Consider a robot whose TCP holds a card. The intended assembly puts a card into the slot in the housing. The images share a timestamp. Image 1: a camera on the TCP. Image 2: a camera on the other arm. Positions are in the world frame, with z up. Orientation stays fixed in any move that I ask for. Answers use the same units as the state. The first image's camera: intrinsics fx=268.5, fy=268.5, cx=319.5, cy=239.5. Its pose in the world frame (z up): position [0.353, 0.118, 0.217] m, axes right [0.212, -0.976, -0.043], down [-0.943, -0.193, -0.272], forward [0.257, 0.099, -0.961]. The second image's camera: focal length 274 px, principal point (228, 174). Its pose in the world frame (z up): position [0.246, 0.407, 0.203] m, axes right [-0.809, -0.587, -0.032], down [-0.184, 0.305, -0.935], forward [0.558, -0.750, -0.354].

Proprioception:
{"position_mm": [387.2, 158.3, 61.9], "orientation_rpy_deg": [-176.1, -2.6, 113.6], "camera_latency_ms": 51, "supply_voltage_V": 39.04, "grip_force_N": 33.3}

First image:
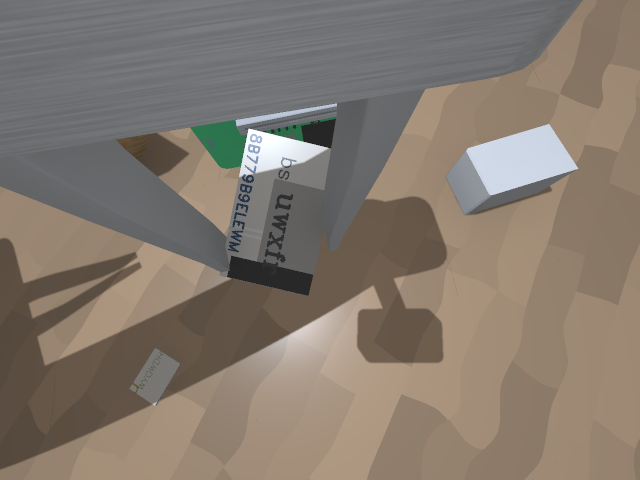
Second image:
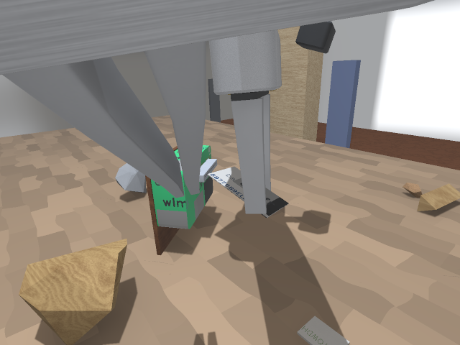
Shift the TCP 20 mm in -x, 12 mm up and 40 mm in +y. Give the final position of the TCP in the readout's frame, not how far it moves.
[367.2, 198.3, 73.9]

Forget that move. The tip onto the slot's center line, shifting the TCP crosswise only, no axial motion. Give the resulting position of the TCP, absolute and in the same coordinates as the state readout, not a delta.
[387.2, 158.3, 61.8]
